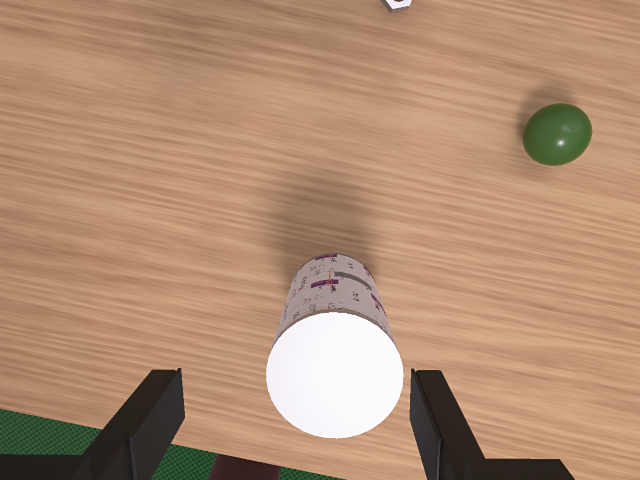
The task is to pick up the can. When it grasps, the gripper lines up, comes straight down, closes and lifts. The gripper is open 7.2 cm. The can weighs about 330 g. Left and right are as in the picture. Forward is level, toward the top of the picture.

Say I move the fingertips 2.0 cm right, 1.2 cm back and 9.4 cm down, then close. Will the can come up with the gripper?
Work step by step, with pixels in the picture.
Open fingertips: (280, 317) and (415, 317)
Their height above the table: 9.4 cm
Way in: a finger hits the can at (273, 345).
Answer: No.

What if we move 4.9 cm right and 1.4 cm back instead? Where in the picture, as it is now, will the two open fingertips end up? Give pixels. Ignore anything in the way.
(336, 434) and (562, 436)

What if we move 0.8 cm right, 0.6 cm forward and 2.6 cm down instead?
(227, 341) and (420, 341)

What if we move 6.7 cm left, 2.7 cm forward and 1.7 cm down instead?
(5, 292) and (209, 292)

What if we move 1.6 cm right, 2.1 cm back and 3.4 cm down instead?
(255, 393) and (433, 394)

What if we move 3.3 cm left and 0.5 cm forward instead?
(80, 376) and (305, 377)

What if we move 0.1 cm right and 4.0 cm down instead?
(219, 339) and (395, 339)

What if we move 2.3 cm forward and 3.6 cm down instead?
(210, 287) and (396, 287)

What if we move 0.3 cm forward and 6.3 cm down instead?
(229, 311) and (385, 311)
